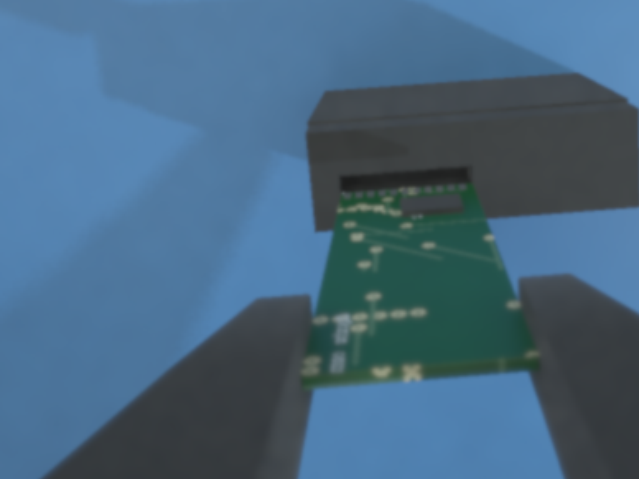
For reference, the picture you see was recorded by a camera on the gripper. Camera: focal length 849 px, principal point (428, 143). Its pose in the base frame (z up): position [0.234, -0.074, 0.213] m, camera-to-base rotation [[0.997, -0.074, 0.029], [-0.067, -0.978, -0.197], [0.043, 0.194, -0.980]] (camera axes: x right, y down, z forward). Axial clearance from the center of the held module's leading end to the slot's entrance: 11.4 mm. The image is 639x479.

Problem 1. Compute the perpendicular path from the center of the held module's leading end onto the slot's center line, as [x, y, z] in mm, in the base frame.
[-0.3, -0.6, 0.0]

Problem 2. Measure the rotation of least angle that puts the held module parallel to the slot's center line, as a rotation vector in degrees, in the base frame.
[0, 0, 0]

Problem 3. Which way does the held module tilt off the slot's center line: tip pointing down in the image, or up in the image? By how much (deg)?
0°

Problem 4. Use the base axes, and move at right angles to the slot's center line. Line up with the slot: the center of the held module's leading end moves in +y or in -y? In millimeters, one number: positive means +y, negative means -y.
-0.6
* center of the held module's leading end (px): (407, 192)
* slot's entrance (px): (405, 180)
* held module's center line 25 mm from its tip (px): (410, 235)
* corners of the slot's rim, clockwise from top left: (339, 177), (470, 167), (471, 183), (340, 193)
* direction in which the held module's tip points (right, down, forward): [-0.04, -0.20, 0.98]
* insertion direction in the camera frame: [-0.04, -0.19, 0.98]
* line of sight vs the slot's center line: 14°
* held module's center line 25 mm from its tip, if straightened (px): (410, 235)
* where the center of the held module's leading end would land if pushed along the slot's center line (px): (406, 177)
